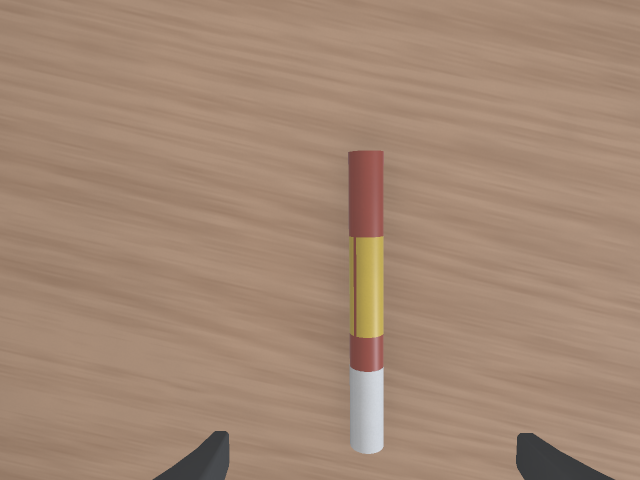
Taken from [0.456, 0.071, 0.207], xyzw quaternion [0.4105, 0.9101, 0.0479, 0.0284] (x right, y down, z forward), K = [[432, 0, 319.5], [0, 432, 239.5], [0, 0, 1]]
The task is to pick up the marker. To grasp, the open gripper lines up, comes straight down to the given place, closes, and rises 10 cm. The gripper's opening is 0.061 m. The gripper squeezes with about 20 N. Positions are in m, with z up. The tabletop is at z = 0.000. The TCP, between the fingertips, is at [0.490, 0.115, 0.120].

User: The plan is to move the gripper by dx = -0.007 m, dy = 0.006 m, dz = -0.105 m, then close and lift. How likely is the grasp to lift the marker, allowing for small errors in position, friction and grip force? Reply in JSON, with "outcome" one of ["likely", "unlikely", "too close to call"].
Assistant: {"outcome": "unlikely"}
